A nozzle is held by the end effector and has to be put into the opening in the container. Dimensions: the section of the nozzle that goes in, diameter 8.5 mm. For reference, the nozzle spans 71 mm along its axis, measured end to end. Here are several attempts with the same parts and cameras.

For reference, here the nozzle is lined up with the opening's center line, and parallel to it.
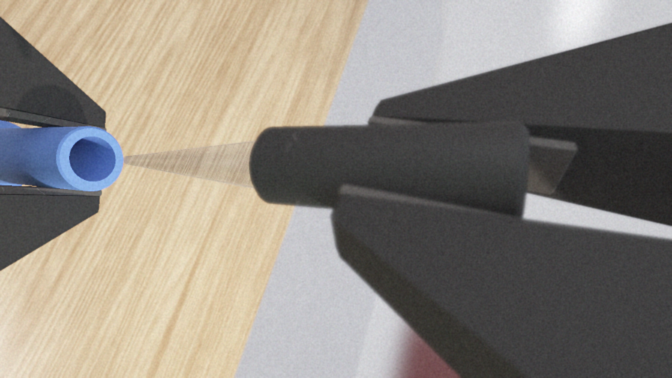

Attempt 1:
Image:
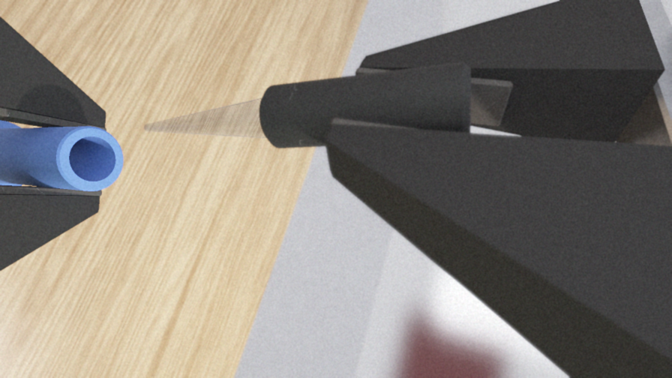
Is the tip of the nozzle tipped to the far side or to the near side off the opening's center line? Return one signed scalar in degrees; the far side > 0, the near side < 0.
-3
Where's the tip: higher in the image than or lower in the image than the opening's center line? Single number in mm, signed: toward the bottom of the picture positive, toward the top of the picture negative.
-7.0
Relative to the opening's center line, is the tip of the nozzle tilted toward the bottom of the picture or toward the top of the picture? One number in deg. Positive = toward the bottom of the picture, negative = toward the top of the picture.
3
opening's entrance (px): [93, 159]

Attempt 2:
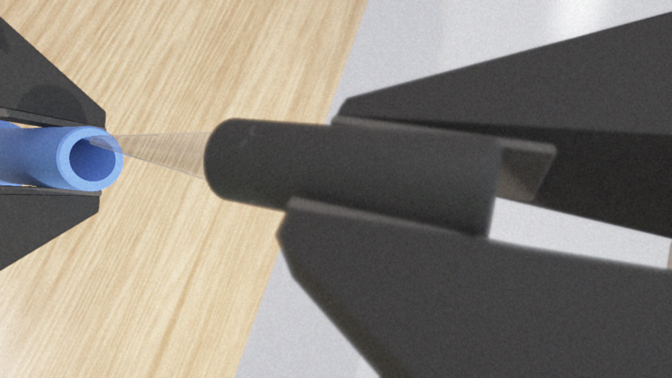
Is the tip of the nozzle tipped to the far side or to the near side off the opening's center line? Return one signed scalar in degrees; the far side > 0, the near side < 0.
2
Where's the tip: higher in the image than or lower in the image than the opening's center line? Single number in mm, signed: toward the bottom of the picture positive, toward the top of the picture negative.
-3.8
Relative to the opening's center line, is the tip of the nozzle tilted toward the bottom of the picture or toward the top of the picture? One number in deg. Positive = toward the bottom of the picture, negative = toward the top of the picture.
-5
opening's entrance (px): [93, 159]
